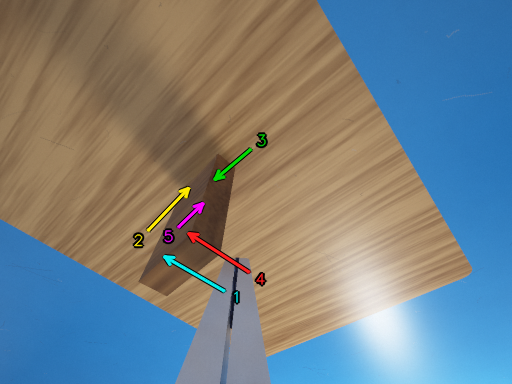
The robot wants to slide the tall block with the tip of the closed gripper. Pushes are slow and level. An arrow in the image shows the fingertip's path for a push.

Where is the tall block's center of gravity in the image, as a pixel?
[196, 213]

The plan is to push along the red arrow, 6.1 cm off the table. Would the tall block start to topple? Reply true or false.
true
